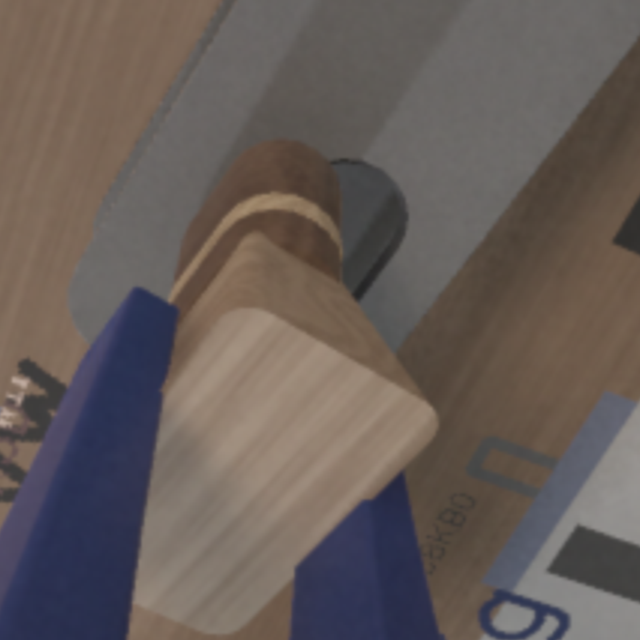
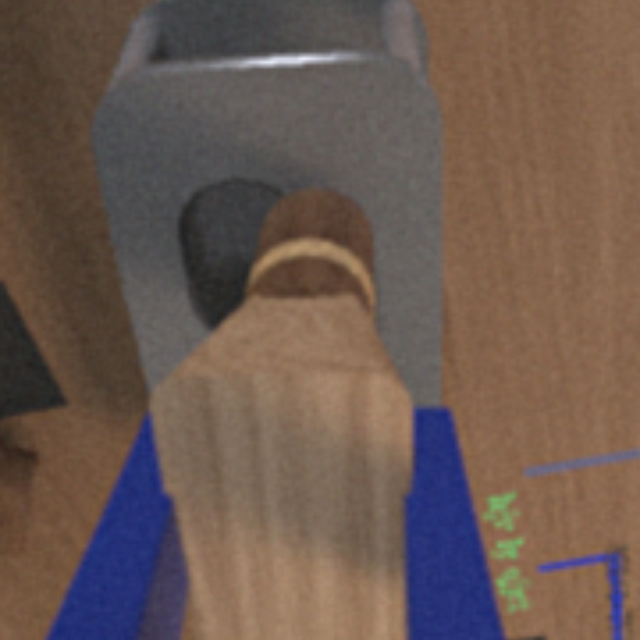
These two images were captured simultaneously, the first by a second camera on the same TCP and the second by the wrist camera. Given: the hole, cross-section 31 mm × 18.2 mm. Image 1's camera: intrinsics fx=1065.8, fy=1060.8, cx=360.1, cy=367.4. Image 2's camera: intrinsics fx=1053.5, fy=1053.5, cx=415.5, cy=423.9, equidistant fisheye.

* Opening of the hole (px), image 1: [323, 251]
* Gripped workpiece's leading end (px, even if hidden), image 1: [260, 217]
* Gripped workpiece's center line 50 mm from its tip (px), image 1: [238, 421]
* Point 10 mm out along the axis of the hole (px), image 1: [326, 276]
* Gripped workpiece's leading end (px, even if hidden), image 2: [319, 271]
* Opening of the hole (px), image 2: [245, 266]
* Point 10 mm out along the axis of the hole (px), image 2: [241, 304]
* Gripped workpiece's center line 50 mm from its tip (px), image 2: [298, 471]
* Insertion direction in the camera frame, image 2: [-0.06, -0.71, 0.70]
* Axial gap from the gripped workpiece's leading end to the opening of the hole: 2 mm
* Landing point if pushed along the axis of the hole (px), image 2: [319, 263]
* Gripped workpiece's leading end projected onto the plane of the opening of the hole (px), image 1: [260, 212]
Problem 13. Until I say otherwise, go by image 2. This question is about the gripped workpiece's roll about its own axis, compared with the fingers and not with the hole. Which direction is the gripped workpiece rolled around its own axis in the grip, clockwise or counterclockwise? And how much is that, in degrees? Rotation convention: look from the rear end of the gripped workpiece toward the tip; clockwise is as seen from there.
0.0°
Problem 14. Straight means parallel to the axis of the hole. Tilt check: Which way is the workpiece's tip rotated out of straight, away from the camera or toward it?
The tip is rotated 7.9° away from the camera.
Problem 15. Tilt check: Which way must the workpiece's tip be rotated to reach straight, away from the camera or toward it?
The tip must be rotated 7.9° toward the camera.
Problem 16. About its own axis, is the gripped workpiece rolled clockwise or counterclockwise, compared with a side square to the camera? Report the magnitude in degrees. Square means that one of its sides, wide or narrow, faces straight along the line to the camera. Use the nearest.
Counterclockwise, 8.1°
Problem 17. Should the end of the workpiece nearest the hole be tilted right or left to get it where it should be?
left
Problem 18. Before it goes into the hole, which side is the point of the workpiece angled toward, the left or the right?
It's angled toward the right.
